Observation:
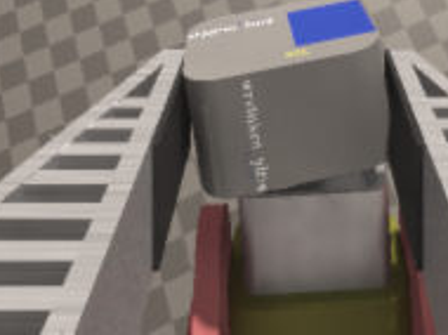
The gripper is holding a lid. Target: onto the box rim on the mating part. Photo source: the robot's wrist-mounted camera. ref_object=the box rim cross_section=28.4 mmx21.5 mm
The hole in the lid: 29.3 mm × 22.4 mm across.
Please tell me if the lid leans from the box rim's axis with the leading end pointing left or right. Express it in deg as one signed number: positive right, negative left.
5

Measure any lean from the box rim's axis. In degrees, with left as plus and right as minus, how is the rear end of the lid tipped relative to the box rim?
+5°

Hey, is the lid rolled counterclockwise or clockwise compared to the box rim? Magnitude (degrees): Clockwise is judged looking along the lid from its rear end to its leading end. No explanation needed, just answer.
Counterclockwise, 6°

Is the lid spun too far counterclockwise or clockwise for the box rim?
Counterclockwise

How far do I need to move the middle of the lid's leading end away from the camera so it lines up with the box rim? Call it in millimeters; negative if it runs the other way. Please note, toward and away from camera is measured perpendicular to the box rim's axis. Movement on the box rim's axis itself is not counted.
11.6

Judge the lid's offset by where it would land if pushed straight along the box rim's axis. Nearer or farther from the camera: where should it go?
farther

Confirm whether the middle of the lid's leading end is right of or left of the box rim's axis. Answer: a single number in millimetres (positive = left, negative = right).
2.9

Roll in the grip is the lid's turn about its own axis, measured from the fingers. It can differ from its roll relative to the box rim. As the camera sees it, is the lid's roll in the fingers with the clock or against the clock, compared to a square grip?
against the clock

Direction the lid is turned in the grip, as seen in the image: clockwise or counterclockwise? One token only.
counterclockwise
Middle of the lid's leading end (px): (294, 139)
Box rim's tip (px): (311, 161)
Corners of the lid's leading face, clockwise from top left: (204, 120), (368, 86), (403, 162), (200, 207)
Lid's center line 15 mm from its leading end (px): (281, 59)
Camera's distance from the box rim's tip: 15.8 cm
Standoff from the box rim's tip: 10.9 mm
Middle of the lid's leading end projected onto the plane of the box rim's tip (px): (298, 199)
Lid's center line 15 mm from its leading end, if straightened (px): (289, 57)
